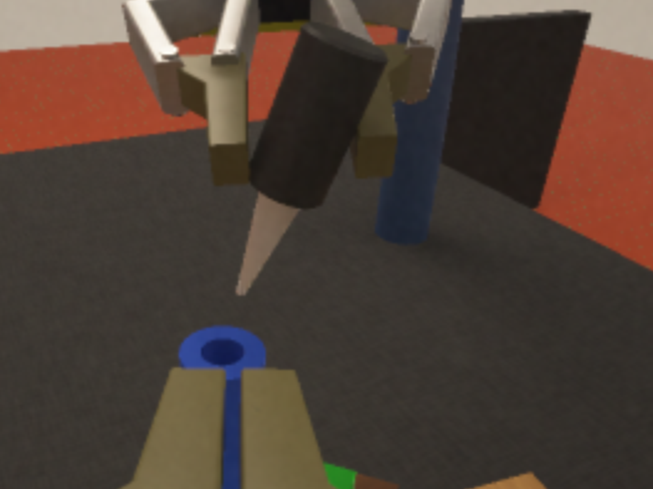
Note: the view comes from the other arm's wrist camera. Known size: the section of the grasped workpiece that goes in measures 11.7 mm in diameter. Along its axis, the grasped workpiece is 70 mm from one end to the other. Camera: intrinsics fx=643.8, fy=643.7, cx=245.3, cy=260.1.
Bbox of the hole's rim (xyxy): [200, 338, 244, 365]
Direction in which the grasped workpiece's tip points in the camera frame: [-0.33, 0.81, 0.48]
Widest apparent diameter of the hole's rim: 44 px
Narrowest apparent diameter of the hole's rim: 27 px
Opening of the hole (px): [222, 351]
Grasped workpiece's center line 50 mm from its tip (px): [312, 121]
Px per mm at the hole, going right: 3.5
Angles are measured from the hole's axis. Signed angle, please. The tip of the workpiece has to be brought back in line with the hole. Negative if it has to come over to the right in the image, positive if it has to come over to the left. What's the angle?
-18°
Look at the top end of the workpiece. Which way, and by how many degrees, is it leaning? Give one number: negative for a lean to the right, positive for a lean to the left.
-18°
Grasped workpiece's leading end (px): [240, 293]
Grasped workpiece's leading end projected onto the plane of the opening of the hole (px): [239, 352]
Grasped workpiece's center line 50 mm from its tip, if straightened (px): [244, 108]
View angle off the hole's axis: 52 degrees
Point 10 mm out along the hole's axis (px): [222, 322]
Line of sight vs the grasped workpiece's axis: 58 degrees
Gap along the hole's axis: 19.9 mm
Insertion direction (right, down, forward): [-0.02, 0.87, 0.50]
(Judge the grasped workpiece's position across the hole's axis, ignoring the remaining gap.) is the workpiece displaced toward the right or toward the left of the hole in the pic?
toward the right
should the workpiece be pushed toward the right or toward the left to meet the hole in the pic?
toward the left
